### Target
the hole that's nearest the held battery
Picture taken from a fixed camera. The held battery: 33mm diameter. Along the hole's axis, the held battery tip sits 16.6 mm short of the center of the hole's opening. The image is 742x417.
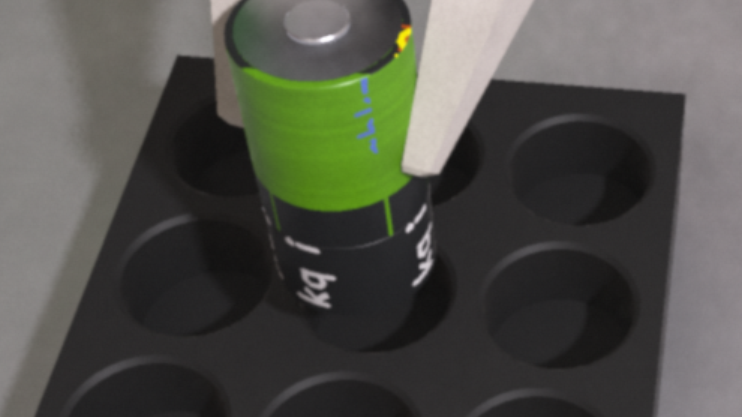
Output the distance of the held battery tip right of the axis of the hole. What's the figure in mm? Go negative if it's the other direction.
-2.6

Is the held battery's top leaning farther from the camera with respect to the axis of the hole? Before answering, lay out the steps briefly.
If it were straight, the held battery would be seen about 41° from end-on
It's seen about 43° from end-on
Its top leans 43 - 41 = 2° farther from the camera, so its bottom points closer to the camera
Answer: Yes

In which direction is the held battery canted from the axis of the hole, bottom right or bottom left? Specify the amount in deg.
1° left

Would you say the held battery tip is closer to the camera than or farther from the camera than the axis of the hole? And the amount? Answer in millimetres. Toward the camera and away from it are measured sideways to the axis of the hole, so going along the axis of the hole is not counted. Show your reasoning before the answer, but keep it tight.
Bottom at (357, 256), hole at (375, 288)
Gap along the axis ≈ 16.6 mm
Pushed straight in, it lands at (367, 305)
Its miss has a component of 14.9 px closer to the camera
Scale that way ≈ 3.55 px/mm
Offset = 14.9 / 3.55 = 4.2 mm
Answer: 4.2 mm closer

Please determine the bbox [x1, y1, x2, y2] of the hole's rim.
[299, 230, 451, 349]

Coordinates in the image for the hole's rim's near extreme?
(387, 347)

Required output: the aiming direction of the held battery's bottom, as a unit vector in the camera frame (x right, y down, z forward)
[-0.02, 0.62, 0.79]

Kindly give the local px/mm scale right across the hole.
4.6
